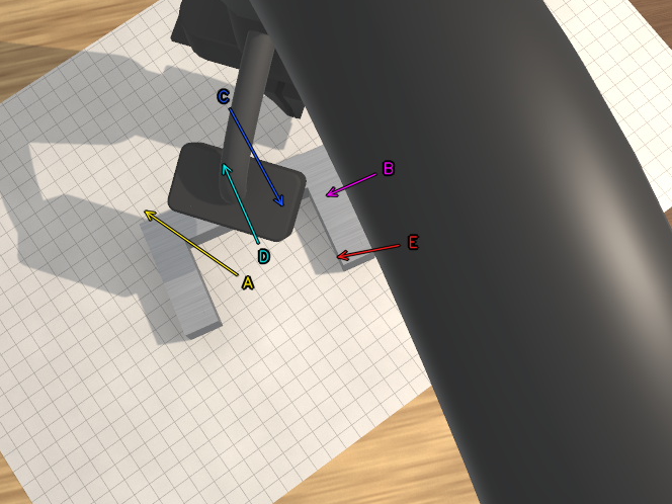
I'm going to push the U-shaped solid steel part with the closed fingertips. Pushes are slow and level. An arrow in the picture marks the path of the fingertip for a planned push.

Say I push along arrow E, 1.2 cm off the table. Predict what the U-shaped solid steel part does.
It slides, and turns clockwise by about 10° (seen from above).
